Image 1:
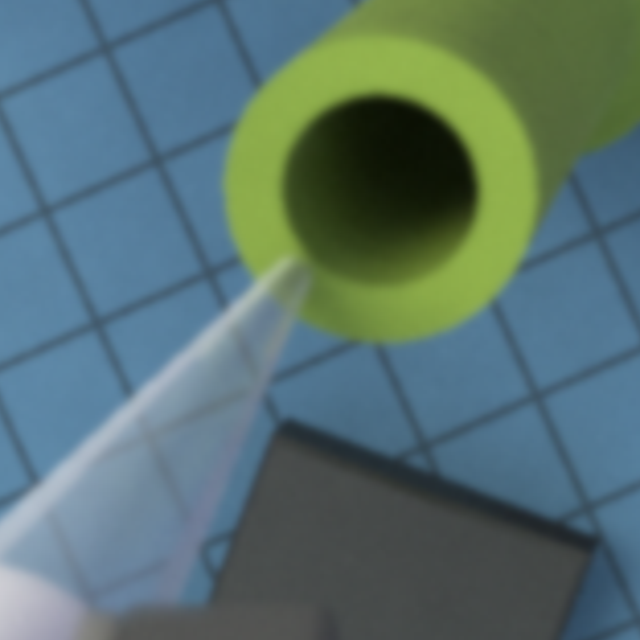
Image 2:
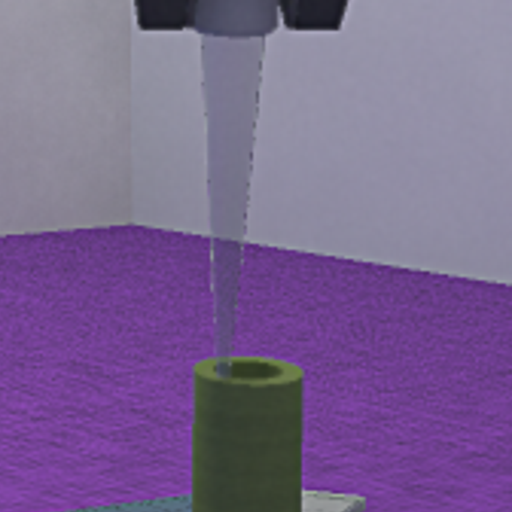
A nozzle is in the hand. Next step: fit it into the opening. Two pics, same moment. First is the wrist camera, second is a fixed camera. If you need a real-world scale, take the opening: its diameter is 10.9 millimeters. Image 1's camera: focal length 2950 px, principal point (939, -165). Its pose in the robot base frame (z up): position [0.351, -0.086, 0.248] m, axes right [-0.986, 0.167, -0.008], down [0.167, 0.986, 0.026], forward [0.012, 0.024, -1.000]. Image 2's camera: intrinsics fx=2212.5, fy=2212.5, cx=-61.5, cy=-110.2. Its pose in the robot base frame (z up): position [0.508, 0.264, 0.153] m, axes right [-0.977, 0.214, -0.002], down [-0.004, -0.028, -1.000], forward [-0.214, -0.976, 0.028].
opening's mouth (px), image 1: (380, 190)
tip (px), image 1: (293, 274)
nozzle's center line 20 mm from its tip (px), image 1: (204, 401)
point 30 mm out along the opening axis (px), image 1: (254, 341)
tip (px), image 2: (223, 376)
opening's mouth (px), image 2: (248, 370)
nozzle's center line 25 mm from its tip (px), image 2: (227, 219)
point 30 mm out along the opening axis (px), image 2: (251, 180)
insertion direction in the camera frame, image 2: [-0.01, 1.00, 0.05]
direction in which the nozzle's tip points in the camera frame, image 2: [-0.01, 0.99, 0.11]
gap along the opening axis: 0.2 mm
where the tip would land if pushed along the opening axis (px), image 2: (223, 378)
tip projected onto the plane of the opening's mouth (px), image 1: (294, 273)
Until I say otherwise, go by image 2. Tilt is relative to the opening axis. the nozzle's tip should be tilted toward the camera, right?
yes
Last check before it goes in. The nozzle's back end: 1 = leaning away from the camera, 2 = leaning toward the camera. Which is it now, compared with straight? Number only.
2
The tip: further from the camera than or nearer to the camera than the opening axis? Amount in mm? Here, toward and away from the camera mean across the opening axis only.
5.5 mm nearer
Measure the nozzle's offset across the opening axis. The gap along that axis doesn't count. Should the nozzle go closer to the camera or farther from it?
Farther
